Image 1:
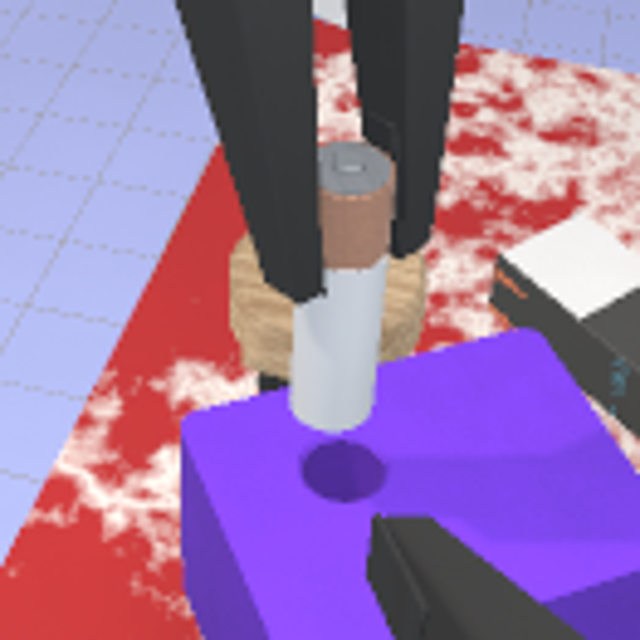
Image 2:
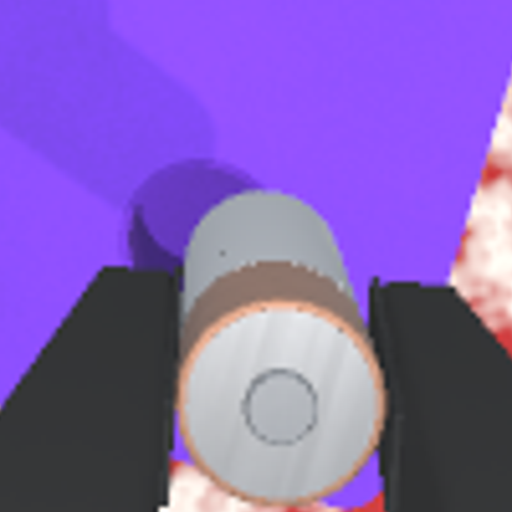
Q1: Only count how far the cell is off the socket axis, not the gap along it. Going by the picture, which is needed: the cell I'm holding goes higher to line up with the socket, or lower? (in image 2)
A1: lower

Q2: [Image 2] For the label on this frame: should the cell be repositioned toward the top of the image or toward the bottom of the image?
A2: Bottom

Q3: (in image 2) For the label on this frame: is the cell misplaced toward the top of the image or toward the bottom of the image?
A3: Top

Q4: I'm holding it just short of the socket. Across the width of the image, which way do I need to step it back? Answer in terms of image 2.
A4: To the left.

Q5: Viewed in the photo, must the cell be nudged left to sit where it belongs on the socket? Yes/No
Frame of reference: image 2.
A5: Yes
